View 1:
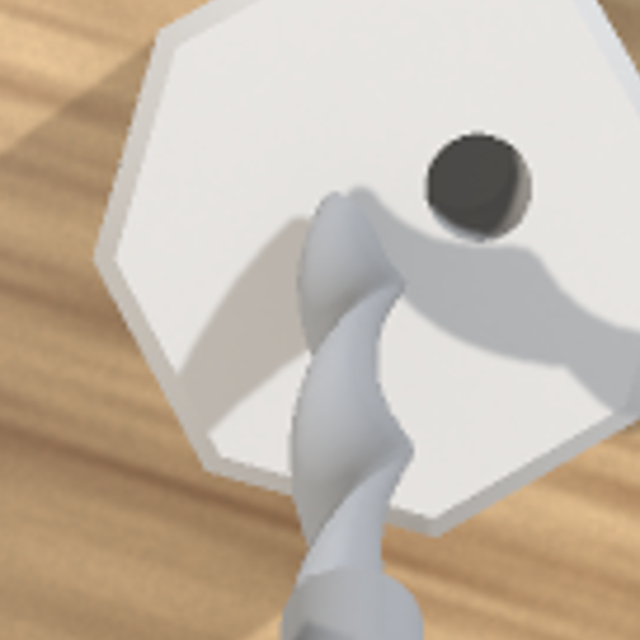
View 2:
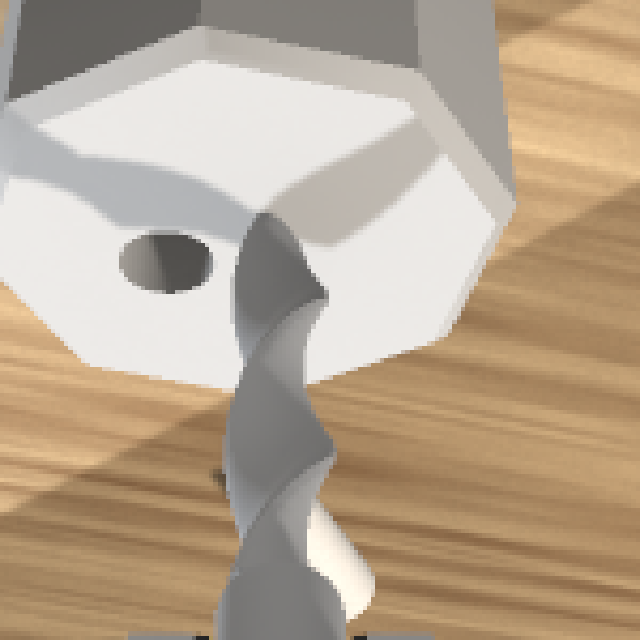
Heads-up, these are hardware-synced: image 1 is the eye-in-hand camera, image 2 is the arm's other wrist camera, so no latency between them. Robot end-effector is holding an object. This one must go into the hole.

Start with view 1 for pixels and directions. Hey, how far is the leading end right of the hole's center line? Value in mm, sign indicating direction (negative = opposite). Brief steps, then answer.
Leading end at [351, 235], hole at [478, 187]
Gap along the axis ≈ 1.3 mm
Pushed straight in, it lands at [351, 232]
Its miss has a component of 127.2 px left
Scale that way ≈ 14.33 px/mm
Offset = 127.2 / 14.33 = 8.9 mm
Answer: -8.9

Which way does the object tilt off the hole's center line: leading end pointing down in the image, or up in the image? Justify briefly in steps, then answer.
Leading end at [351, 235]
30 mm back along its center line: [351, 511]
If it were straight, that would be at [355, 315]
The difference has a component of 204.4 px down in the image
At about 18.82 px/mm, that's 204.4 / 18.82 = 10.9 mm
Its rear end leans asin(10.9 / 30) = 21° that way, so its leading end points up in the image
Answer: Up

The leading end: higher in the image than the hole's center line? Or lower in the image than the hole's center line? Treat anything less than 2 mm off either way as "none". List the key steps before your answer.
Leading end at [351, 235], hole at [478, 187]
Gap along the axis ≈ 1.3 mm
Pushed straight in, it lands at [351, 232]
Its miss has a component of 44.5 px down in the image
Scale that way ≈ 14.58 px/mm
Offset = 44.5 / 14.58 = 3.1 mm
Answer: Lower
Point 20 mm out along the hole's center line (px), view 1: [501, 228]
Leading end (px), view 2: [280, 251]
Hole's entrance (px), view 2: [166, 262]
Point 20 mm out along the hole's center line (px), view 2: [150, 498]
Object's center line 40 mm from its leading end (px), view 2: [280, 625]
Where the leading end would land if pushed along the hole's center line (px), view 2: [280, 237]

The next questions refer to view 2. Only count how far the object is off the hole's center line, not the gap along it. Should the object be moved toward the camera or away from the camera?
away from the camera
